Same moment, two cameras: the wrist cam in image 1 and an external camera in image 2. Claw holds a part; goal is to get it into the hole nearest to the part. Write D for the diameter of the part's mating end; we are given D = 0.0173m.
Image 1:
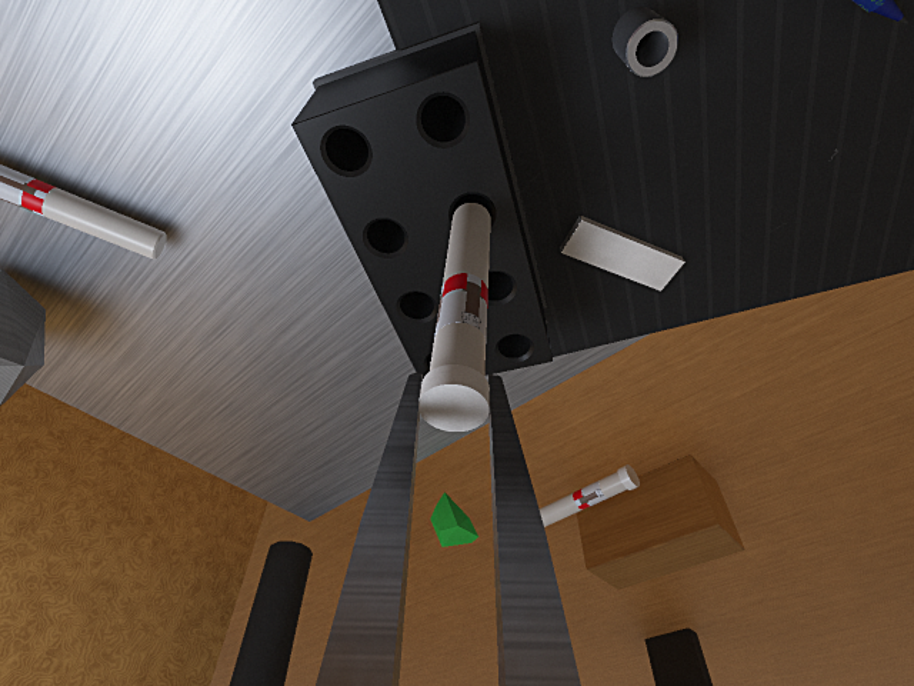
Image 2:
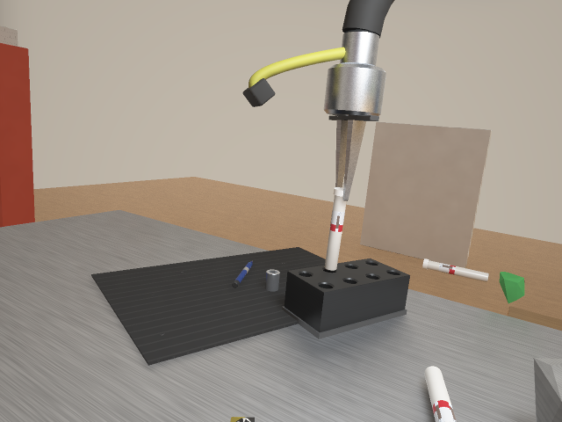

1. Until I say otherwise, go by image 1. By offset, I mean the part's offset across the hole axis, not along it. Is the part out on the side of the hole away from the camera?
Yes

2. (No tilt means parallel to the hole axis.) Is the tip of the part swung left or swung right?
It's swung right.

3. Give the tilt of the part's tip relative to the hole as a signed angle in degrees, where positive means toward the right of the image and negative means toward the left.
+3°
